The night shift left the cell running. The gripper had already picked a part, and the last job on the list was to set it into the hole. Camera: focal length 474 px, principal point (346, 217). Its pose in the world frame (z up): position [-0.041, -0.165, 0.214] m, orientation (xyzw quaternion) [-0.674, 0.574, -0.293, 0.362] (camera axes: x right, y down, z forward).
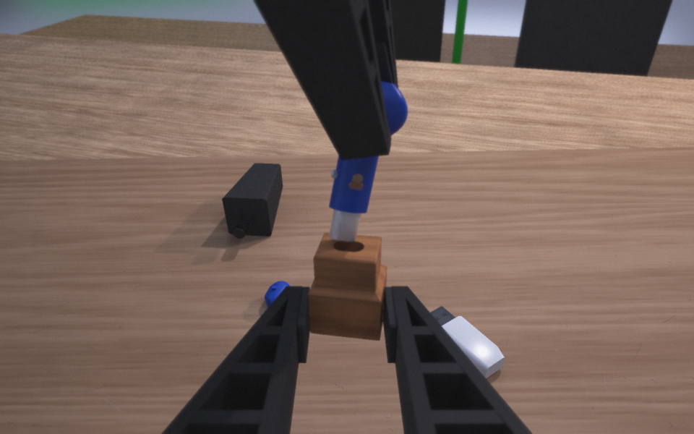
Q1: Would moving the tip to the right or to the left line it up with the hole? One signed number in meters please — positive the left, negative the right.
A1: -0.0016

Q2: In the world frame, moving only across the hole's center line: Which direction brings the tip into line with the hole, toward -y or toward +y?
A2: -y

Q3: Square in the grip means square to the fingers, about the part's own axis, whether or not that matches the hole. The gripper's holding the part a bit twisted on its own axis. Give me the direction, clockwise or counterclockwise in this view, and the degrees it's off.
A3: Counterclockwise, 17.9°

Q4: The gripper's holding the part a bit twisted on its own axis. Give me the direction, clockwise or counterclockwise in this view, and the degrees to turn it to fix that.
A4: Clockwise, 17.9°

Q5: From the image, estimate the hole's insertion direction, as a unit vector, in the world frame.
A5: [-0.11, -0.01, -0.99]

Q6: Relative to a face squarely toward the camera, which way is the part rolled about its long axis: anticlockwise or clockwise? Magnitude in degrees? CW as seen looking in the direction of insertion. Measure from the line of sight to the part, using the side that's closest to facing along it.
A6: 15.6° anticlockwise

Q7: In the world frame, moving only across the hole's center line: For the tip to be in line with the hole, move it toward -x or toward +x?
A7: -x

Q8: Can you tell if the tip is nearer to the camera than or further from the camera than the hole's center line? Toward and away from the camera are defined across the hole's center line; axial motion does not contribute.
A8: further

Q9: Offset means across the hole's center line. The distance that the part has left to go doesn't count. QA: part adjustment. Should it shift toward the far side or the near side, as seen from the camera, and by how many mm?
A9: Near side, 2.3 mm

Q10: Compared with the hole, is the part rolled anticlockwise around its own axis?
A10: yes

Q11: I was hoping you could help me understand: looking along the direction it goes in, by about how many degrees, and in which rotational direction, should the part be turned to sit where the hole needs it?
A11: 21.3° clockwise

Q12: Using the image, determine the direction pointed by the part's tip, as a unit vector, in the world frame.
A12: [-0.33, 0.16, -0.93]

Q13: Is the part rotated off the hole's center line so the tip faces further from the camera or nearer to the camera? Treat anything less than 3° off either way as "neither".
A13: nearer

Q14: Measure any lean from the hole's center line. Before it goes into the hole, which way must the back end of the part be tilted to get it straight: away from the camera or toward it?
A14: The back end must be tilted 10.8° toward the camera.
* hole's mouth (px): (348, 246)
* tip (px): (342, 238)
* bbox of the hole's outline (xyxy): [333, 240, 364, 251]
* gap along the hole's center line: 0.0010 m
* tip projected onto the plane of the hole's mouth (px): (342, 241)
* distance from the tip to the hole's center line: 0.0028 m
